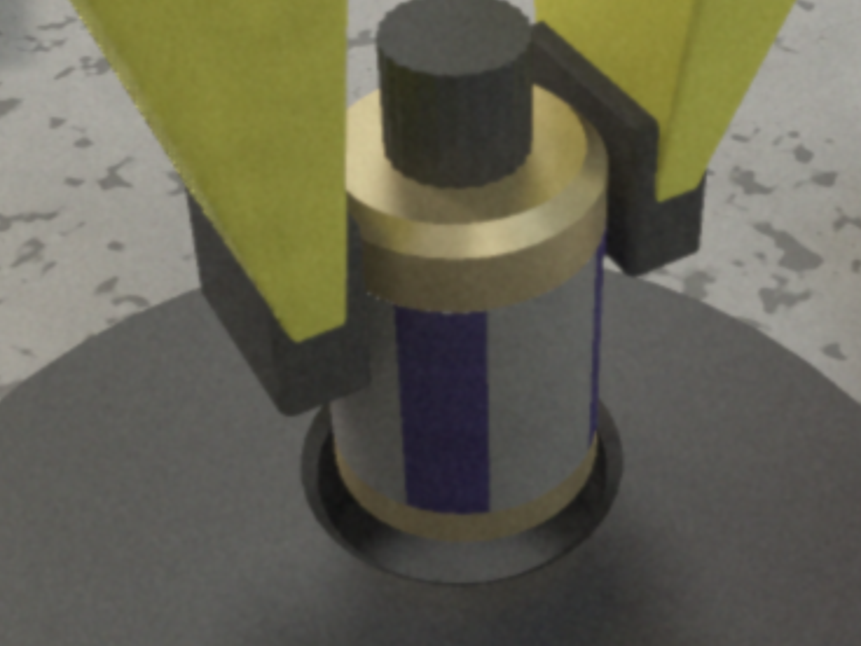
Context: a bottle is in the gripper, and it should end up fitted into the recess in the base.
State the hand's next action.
It's lined up and straight, so guide it straight in.

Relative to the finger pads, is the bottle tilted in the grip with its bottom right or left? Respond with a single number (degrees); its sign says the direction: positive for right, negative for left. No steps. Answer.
0

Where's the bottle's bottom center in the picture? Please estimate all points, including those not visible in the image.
(466, 451)

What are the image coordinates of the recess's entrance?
(462, 454)

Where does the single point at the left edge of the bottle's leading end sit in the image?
(356, 455)

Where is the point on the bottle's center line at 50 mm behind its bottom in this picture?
(455, 56)

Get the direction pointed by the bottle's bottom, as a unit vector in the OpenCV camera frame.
[0.01, 0.80, 0.59]

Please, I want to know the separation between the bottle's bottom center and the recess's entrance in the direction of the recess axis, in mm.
1.6 mm

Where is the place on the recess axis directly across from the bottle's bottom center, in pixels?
(461, 443)

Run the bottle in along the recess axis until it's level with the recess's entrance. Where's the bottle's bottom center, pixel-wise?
(466, 462)

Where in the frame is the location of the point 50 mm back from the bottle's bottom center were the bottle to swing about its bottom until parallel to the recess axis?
(456, 56)
